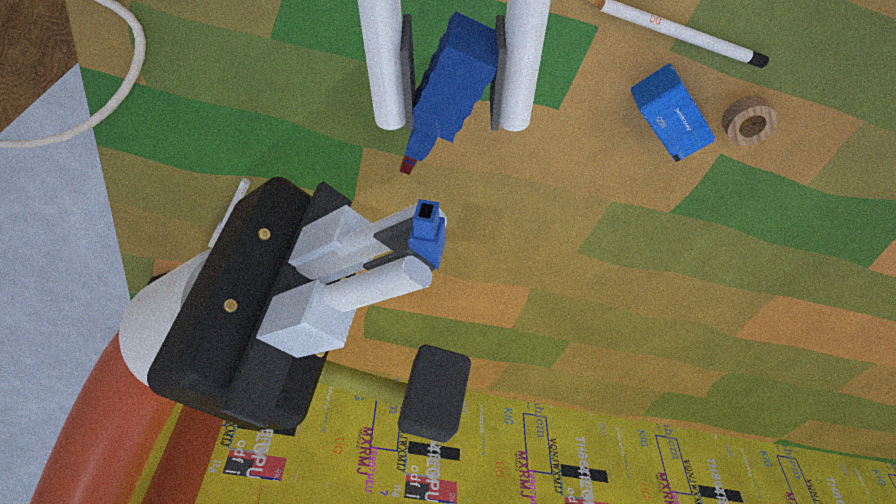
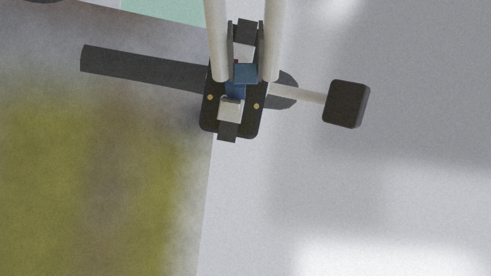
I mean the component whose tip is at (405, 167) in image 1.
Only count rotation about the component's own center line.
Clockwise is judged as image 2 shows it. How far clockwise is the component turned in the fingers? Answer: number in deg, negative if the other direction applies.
-10
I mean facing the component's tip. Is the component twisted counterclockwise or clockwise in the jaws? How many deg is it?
10 degrees counterclockwise
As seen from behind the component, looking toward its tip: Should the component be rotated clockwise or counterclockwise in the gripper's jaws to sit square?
Counterclockwise
